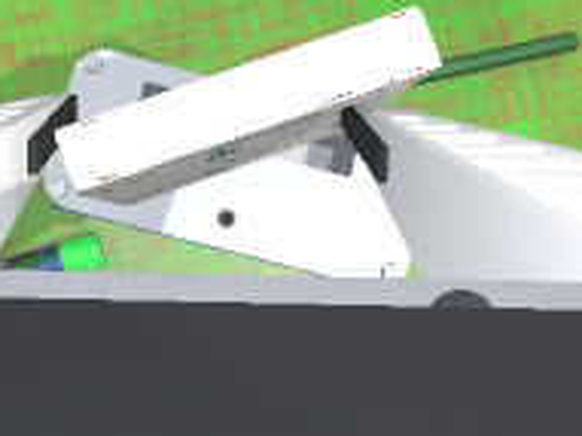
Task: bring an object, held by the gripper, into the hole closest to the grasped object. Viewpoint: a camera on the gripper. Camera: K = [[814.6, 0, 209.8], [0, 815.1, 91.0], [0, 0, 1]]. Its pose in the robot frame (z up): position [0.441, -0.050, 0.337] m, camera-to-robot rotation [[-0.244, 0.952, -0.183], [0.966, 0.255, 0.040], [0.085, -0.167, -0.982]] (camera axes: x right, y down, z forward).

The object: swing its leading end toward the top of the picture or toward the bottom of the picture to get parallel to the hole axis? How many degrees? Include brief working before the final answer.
Leading end at [231, 149]
50 mm back along its center line: [237, 130]
If it were straight, that would be at [254, 129]
The difference has a component of 1.4 px toward the bottom of the picture
At about 4.17 px/mm, that's 1.4 / 4.17 = 0.3 mm
Its back end leans asin(0.3 / 50) = 0° that way
=> 0 degrees

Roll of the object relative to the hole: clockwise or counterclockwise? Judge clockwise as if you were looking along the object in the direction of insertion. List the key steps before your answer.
Across its leading end, its midline runs from [122, 187] to [338, 112]
Matched to the hole, that would run from [121, 121] to [343, 177]
So it's rolled about 34° counterclockwise
=> counterclockwise

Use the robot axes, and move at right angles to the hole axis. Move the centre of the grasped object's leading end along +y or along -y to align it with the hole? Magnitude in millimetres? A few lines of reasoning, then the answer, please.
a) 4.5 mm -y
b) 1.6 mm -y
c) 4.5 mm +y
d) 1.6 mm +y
Move right ≈ 6.5 mm, along [-0.25, 0.97, 0.00]
Move toward the bottom of the picture ≈ -7.4 mm, along [0.97, 0.25, 0.00]
y: 6.5 × 0.97 + -7.4 × 0.25 = 4.5 mm
=> c

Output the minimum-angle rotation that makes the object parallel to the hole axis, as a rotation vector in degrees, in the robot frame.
[-4, -1, 0]

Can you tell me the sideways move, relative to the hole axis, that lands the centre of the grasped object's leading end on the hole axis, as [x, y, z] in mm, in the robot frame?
[-8.7, 4.5, 0.0]

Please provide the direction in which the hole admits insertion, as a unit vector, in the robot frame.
[0.00, 0.00, -1.00]

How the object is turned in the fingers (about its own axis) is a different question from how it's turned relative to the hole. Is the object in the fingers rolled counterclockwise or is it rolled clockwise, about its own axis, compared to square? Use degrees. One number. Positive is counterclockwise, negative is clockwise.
21

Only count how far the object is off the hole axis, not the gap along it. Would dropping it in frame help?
No

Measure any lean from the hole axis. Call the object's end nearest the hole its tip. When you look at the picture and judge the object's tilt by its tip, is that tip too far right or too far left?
The tip is too far right.

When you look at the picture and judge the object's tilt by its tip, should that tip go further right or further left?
The tip should go further left.

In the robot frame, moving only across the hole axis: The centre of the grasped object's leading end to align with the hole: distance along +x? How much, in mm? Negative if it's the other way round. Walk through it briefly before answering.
Move right ≈ 6.5 mm, along [-0.25, 0.97, 0.00]
Move toward the bottom of the picture ≈ -7.4 mm, along [0.97, 0.25, 0.00]
x: 6.5 × -0.25 + -7.4 × 0.97 = -8.8 mm
=> -8.8
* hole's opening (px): [248, 129]
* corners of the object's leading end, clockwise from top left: [117, 170], [332, 95], [344, 128], [128, 204]
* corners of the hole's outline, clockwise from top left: [145, 81], [359, 137], [350, 177], [134, 121]
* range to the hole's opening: 25.7 cm
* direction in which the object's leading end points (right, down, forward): [0.00, 0.16, 0.99]
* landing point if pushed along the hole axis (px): [227, 152]
